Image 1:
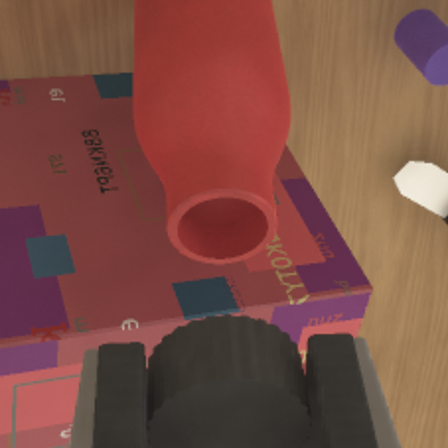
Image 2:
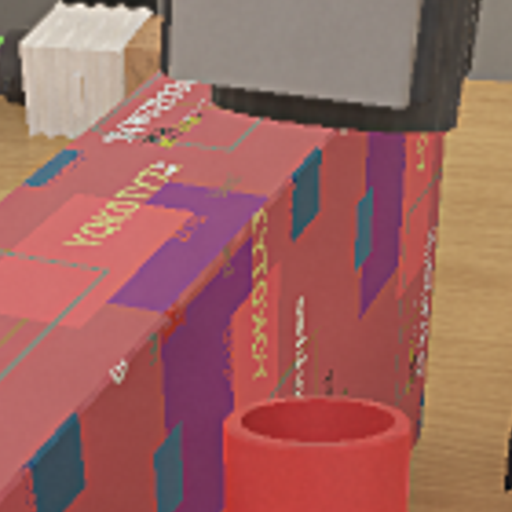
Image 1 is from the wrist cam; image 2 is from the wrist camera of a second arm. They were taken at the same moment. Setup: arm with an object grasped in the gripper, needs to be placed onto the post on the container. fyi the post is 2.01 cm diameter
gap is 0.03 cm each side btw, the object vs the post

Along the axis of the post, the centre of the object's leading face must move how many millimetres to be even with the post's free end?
29.6 mm
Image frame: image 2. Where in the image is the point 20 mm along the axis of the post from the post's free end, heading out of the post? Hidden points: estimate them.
(321, 220)
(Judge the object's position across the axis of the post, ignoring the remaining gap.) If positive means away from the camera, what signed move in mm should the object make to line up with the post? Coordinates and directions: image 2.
-1.6 mm
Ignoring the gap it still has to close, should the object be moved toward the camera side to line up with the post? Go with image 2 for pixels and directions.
Yes
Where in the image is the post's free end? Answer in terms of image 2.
(317, 419)
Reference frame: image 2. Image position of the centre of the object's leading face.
(333, 113)
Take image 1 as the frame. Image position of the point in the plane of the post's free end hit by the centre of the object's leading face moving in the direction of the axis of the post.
(213, 227)
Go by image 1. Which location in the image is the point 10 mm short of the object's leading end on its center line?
(228, 422)
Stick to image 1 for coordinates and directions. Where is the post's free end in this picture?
(222, 229)
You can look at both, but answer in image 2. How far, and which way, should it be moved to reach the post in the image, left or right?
1.0 mm left
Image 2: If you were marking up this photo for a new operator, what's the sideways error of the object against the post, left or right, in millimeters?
Right, 1.0 mm
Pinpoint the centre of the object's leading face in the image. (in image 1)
(224, 368)
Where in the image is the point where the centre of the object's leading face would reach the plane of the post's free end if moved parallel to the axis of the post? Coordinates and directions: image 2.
(326, 415)
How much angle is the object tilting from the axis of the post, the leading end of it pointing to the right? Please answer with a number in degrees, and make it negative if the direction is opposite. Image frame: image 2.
-6
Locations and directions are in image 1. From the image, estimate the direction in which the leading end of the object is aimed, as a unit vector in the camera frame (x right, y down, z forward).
[-0.06, -0.57, 0.82]
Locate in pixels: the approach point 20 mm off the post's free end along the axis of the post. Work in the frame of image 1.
(230, 320)
